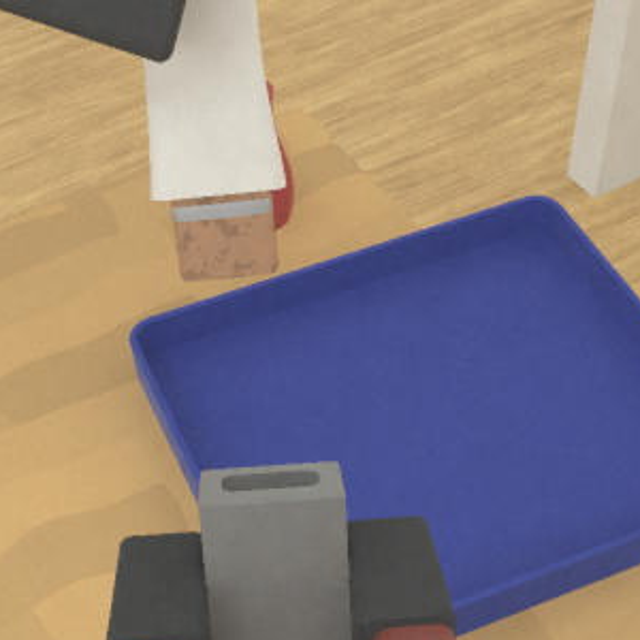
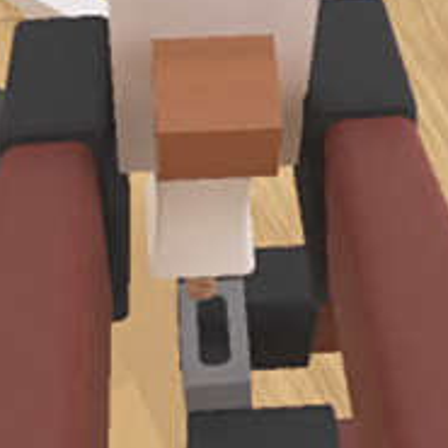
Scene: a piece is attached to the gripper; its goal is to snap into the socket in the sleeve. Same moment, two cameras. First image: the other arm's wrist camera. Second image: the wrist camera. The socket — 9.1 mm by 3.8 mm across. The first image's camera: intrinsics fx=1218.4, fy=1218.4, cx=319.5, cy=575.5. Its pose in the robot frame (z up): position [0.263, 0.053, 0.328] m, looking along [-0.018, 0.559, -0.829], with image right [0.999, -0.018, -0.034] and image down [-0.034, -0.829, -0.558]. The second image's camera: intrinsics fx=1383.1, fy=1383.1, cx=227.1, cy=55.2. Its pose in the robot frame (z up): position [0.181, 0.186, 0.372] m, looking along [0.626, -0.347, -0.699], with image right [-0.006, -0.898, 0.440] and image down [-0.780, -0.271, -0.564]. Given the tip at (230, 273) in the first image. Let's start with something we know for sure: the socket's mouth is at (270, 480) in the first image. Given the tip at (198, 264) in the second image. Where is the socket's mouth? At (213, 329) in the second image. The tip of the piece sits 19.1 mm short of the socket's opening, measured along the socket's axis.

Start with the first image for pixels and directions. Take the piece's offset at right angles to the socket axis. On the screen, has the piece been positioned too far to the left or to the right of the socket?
It has been positioned too far to the left.
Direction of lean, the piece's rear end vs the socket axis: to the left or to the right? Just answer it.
left
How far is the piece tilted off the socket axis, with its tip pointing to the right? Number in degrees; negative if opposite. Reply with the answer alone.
2.2
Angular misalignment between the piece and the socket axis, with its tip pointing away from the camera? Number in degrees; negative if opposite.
3.4
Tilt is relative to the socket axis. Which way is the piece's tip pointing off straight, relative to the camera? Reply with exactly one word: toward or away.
away
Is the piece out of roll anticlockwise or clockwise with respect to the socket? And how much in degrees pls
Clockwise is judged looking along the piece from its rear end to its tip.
0.0°
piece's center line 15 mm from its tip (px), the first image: (207, 87)
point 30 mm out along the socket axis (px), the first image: (245, 139)
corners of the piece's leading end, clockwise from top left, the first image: (184, 272), (275, 263), (277, 273), (183, 283)
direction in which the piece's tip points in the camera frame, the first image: [0.08, 0.85, 0.52]
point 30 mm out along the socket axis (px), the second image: (200, 190)
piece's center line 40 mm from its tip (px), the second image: (204, 34)
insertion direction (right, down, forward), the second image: [0.03, 0.62, 0.79]
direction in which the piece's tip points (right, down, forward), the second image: [-0.03, 0.59, 0.81]
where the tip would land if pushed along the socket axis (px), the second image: (206, 347)
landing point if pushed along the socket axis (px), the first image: (247, 478)
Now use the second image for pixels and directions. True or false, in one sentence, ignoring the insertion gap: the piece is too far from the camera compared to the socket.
False, it is not too far from the camera.
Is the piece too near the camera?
Yes
